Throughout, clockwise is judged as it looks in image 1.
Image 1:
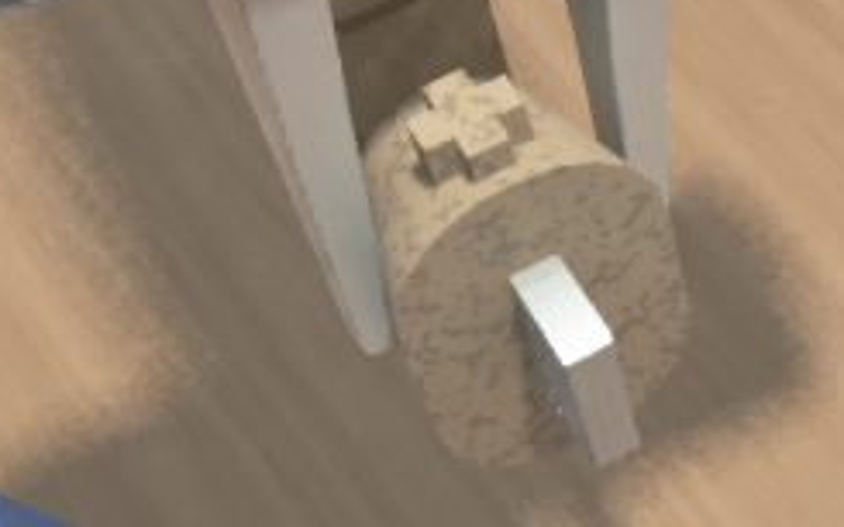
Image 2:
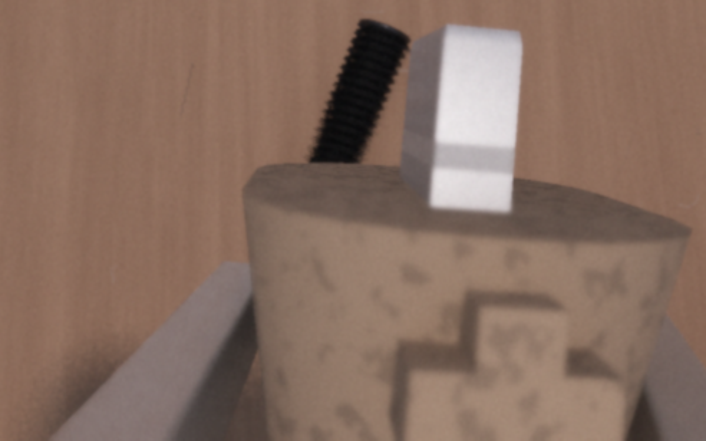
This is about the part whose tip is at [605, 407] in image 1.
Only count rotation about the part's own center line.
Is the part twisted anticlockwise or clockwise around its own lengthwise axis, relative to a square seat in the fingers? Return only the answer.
anticlockwise
